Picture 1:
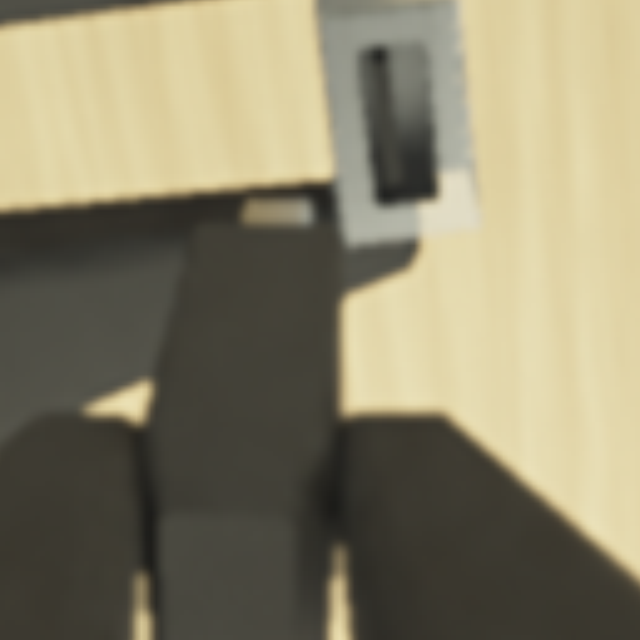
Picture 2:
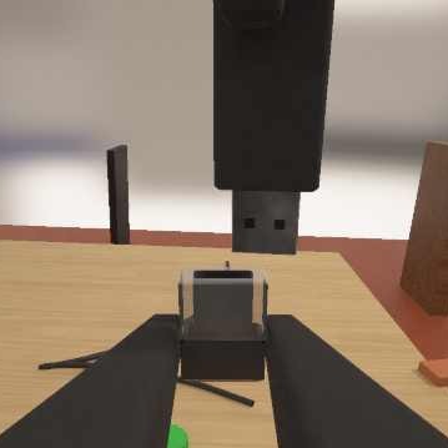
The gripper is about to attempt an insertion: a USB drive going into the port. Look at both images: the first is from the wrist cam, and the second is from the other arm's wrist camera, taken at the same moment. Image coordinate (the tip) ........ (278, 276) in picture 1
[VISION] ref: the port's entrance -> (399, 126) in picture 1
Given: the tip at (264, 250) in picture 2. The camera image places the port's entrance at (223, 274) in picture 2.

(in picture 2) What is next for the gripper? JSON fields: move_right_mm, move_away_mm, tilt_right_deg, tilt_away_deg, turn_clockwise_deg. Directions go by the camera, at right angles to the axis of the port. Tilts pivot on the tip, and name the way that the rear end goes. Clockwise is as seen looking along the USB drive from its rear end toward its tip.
{"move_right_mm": -8.1, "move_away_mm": 9.7, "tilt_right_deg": 0, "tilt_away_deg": 2, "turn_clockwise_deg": -8}
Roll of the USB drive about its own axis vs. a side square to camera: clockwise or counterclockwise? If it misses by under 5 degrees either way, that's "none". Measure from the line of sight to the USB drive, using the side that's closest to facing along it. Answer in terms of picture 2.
none
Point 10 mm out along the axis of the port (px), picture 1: (405, 169)
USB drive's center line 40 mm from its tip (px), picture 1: (238, 549)
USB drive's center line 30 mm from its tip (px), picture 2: (271, 73)
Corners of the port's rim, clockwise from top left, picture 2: (193, 270), (252, 270), (253, 278), (192, 278)
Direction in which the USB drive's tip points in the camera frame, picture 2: [0.01, 0.91, 0.40]
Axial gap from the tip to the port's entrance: 8 mm
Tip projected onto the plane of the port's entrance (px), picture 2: (262, 290)
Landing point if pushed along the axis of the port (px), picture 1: (280, 237)
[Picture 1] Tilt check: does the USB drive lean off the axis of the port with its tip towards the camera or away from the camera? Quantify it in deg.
0 degrees
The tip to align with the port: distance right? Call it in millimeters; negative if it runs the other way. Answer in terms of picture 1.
9
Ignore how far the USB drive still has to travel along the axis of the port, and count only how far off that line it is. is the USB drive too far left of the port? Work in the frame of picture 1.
yes
